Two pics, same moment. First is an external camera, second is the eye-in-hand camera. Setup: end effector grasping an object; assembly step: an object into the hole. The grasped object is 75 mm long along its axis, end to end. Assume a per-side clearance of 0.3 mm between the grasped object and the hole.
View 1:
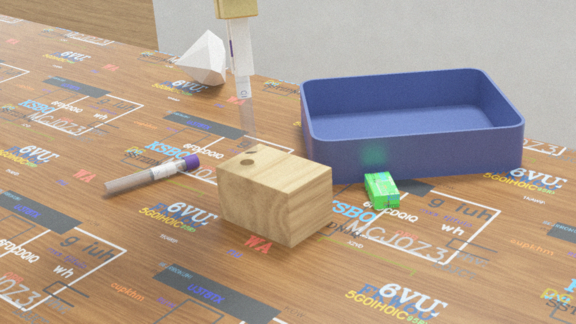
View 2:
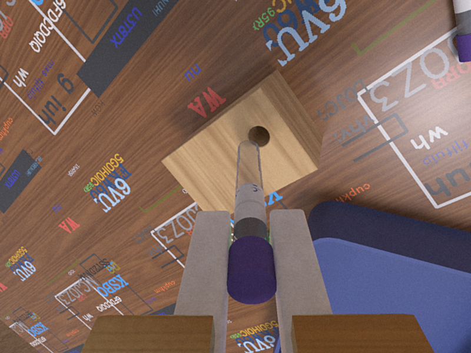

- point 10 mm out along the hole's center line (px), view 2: (253, 145)
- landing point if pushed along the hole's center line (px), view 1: (251, 163)
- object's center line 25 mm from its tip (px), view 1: (246, 115)

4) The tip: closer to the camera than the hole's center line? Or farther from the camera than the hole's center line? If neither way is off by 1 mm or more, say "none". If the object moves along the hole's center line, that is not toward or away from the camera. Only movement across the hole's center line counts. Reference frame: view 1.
closer

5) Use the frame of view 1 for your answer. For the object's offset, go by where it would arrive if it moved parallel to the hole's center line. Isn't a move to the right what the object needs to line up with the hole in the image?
No

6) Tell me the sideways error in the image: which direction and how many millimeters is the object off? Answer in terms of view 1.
Right, 3 mm
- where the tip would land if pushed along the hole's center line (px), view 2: (252, 142)
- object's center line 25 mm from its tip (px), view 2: (249, 177)
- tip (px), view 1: (251, 152)
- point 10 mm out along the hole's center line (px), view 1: (245, 148)
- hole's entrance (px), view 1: (247, 161)

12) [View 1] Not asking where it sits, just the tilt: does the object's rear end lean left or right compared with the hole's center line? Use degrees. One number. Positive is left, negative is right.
2

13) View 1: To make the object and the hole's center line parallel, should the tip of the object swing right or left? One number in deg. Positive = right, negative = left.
-2
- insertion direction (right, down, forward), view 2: [0.29, -0.47, 0.84]

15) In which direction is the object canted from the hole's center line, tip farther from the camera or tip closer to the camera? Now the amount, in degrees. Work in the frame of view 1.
15 degrees closer
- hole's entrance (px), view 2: (258, 136)
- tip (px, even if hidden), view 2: (248, 149)
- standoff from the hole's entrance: 8 mm
